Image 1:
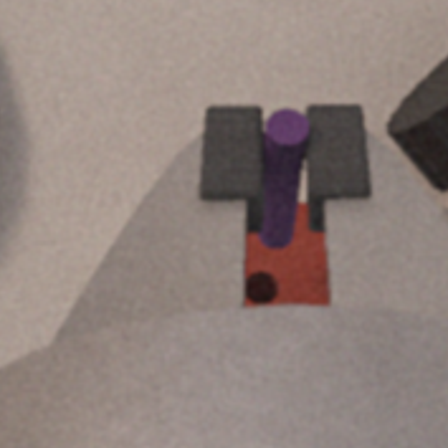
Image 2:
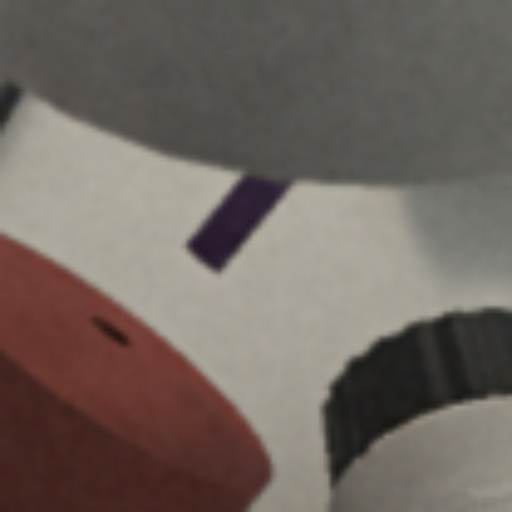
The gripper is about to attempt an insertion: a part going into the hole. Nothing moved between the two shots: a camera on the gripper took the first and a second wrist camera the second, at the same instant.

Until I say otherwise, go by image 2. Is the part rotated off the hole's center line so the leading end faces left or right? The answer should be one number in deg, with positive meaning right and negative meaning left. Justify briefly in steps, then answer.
Leading end at (201, 259)
10 mm back along its center line: (260, 189)
If it were straight, that would be at (258, 187)
The difference has a component of 2.8 px right
At about 9.2 px/mm, that's 2.8 / 9.2 = 0.3 mm
Its rear end leans asin(0.3 / 10) = 2° that way, so its leading end points left
Final answer: -2
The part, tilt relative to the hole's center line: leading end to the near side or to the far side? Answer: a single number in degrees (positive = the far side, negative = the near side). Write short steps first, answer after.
If it were straight, the part would be seen about 83° from end-on
It's seen about 83° from end-on
Its rear end leans 83 - 83 = 0°
Final answer: 0
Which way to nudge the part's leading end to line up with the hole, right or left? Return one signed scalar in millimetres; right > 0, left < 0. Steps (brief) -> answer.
Leading end at (201, 259), hole at (111, 331)
Gap along the axis ≈ 11.5 mm
Pushed straight in, it lands at (136, 343)
Its miss has a component of 27.2 px right
Scale that way ≈ 9.32 px/mm
Offset = 27.2 / 9.32 = 2.9 mm
Final answer: -2.9
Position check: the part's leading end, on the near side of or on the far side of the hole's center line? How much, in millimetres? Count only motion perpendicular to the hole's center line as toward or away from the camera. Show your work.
Image 2: leading end at (201, 259), hole at (111, 331)
Image 1: leading end at (276, 233), hole at (261, 287)
Let g be the gap along the axis, d the offset away from image 2's camera, and s the offset to the right in image 2
s ≈ 2.9 mm
In image 2 it looks 11.9 mm out along the axis: 0.97 g + 0.22 d = 11.9
In image 1 it looks 7.6 mm out along the axis: 0.38 g + 0.88 d + 0.28 s = 7.6
Solving: g = 11.7 mm, d = 2.7 mm
Final answer: Far side, 2.7 mm
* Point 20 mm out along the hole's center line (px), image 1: (262, 229)
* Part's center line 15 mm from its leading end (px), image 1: (281, 181)
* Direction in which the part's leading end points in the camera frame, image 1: [-0.05, 0.49, 0.87]
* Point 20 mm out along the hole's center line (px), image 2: (226, 183)
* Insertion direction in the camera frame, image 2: [-0.61, 0.79, 0.00]
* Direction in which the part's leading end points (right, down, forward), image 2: [-0.63, 0.77, 0.00]
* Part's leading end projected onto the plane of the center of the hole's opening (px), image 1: (274, 266)
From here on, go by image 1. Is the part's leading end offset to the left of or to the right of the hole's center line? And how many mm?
Right, 1.9 mm
